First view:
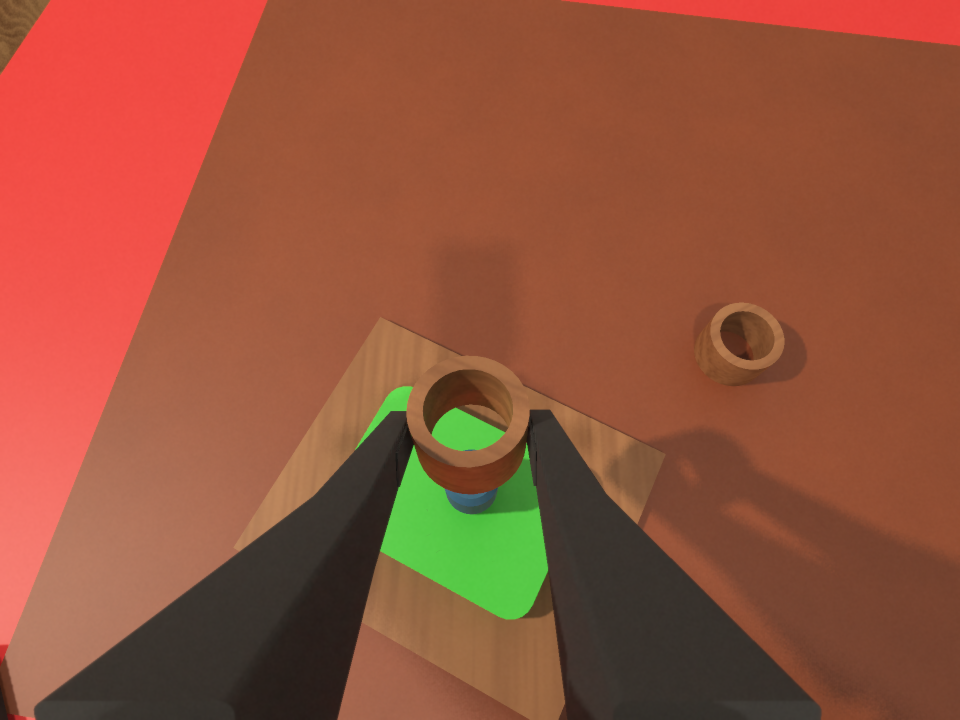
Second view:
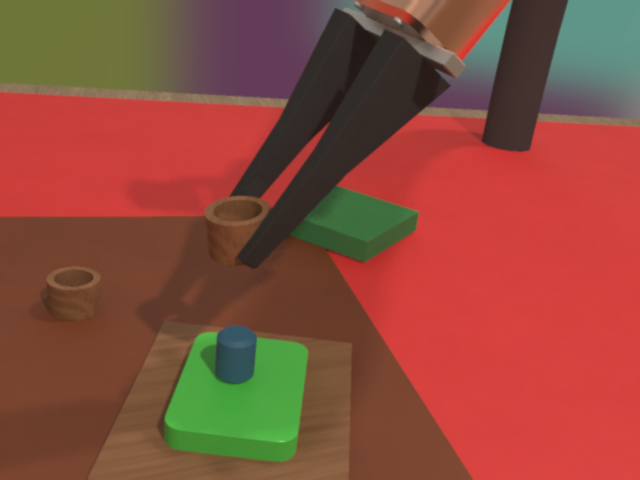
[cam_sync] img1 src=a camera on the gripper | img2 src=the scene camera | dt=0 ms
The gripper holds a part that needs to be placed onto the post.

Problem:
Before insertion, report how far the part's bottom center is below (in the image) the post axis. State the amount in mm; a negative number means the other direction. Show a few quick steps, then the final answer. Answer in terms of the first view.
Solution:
Bottom at (470, 441), post at (471, 476)
Gap along the axis ≈ 41.5 mm
Pushed straight on, it lands at (472, 473)
Its miss has a component of 2.8 px up in the image
Scale that way ≈ 3.16 px/mm
Offset = 2.8 / 3.16 = 0.9 mm
Answer: -0.9
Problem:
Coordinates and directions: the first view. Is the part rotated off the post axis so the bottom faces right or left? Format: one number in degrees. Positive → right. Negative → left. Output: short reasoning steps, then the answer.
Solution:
Bottom at (470, 441)
10 mm back along its center line: (469, 424)
If it were straight, that would be at (470, 430)
The difference has a component of 1.2 px left
At about 4.2 px/mm, that's 1.2 / 4.2 = 0.3 mm
Its top leans asin(0.3 / 10) = 2° that way, so its bottom points right
Answer: +2
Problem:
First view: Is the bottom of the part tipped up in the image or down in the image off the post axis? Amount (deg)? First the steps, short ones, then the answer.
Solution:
Bottom at (470, 441)
10 mm back along its center line: (469, 424)
If it were straight, that would be at (470, 430)
The difference has a component of 6.0 px up in the image
At about 4.08 px/mm, that's 6.0 / 4.08 = 1.5 mm
Its top leans asin(1.5 / 10) = 9° that way, so its bottom points down in the image
Answer: Down, 9°
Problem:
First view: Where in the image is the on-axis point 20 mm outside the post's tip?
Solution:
(470, 462)
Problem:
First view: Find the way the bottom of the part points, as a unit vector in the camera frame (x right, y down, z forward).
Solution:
[0.02, 0.50, 0.86]
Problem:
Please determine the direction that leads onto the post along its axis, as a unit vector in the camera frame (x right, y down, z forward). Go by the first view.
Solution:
[-0.01, 0.37, 0.93]
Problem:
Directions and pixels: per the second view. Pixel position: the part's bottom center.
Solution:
(241, 249)
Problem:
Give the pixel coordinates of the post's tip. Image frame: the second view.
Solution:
(237, 333)
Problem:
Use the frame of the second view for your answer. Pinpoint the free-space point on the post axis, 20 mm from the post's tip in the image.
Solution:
(240, 294)
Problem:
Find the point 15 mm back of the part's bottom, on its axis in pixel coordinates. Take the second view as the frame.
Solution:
(238, 218)
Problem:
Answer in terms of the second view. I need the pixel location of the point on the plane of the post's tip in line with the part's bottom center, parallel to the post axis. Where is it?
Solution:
(235, 333)
